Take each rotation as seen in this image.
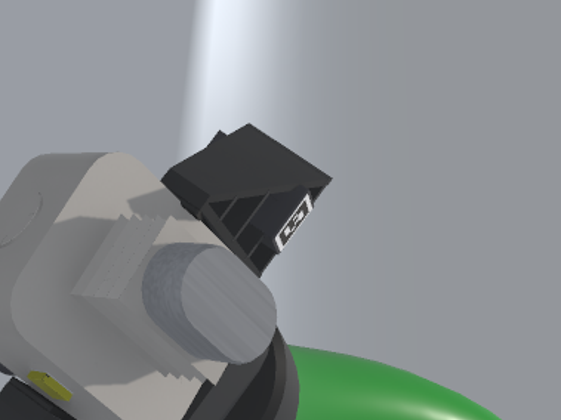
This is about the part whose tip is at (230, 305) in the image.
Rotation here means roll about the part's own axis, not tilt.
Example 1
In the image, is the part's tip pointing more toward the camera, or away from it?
Toward
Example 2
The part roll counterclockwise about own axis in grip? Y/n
No
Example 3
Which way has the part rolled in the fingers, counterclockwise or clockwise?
Clockwise
